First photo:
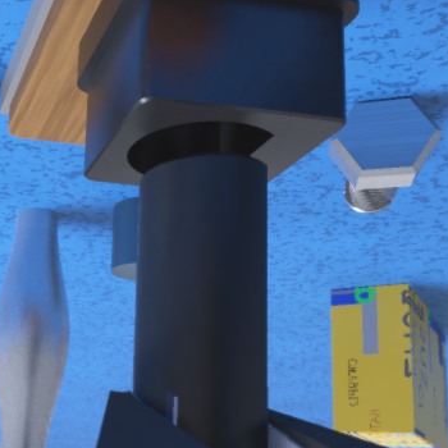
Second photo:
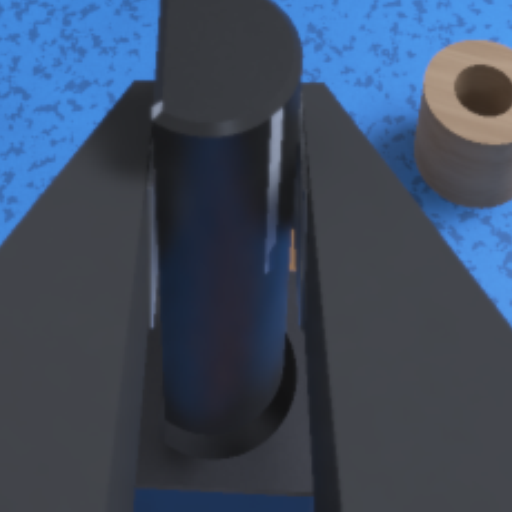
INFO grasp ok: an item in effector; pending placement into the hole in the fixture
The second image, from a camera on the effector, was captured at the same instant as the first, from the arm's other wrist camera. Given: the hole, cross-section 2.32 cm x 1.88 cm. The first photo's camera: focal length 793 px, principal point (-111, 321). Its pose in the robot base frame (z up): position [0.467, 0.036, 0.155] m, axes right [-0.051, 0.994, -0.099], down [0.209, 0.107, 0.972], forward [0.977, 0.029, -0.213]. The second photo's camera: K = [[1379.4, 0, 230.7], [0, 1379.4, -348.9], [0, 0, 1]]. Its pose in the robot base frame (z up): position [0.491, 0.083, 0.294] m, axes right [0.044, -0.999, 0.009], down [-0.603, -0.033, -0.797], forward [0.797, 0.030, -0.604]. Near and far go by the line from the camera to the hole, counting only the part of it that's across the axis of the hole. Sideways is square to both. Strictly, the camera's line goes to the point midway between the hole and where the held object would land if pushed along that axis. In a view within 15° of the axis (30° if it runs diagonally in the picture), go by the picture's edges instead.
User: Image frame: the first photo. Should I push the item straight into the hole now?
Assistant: Yes. It's lined up and straight, so push it straight in.

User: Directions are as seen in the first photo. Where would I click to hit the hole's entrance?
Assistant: (201, 154)

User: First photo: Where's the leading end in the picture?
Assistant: (206, 176)

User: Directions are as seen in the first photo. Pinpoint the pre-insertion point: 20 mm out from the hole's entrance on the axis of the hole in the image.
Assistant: (199, 273)

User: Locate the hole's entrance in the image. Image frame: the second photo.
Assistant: (214, 371)

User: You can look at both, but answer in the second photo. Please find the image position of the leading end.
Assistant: (210, 360)

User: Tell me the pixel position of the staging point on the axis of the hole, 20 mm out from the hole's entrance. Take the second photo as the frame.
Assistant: (214, 297)

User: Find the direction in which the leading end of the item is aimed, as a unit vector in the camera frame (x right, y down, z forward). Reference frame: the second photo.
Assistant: [-0.01, 0.80, 0.60]

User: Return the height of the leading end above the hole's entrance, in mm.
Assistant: 3.9 mm

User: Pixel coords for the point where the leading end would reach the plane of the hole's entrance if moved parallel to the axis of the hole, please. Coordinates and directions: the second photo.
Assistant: (210, 374)

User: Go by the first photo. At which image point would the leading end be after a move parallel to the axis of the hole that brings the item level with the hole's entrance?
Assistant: (206, 154)
